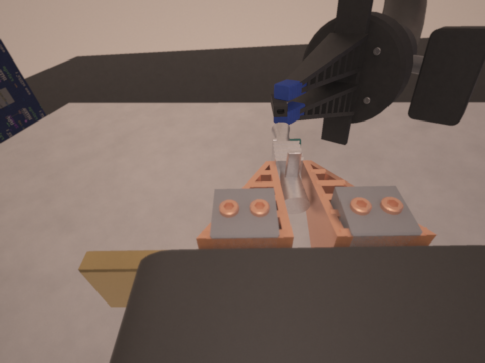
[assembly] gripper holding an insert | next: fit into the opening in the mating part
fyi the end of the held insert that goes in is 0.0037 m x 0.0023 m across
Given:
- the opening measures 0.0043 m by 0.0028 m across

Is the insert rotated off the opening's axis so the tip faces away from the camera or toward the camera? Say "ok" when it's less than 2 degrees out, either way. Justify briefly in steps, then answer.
Tip at (279, 123)
50 mm back along its center line: (293, 199)
If it were straight, that would be at (293, 179)
The difference has a component of 20.5 px away from the camera
At about 2.37 px/mm, that's 20.5 / 2.37 = 8.6 mm
Its rear end leans asin(8.6 / 50) = 10° that way, so its tip points toward the camera
Final answer: Toward

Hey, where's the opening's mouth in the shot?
(280, 111)

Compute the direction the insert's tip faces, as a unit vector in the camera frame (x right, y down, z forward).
[0.00, -0.69, 0.72]

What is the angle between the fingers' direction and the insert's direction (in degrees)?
0

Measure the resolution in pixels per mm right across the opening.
1.9

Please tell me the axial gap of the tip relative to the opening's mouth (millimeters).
16.0

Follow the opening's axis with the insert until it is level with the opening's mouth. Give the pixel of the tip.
(276, 112)
